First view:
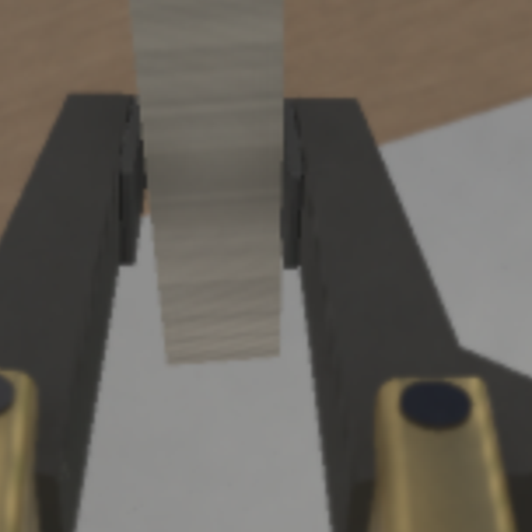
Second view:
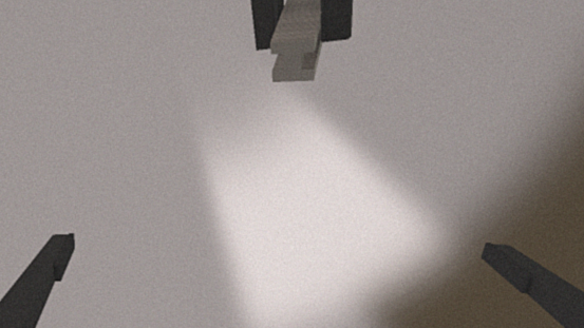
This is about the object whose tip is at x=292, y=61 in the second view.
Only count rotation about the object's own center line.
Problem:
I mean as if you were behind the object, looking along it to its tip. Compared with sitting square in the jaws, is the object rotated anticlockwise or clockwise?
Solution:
Anticlockwise
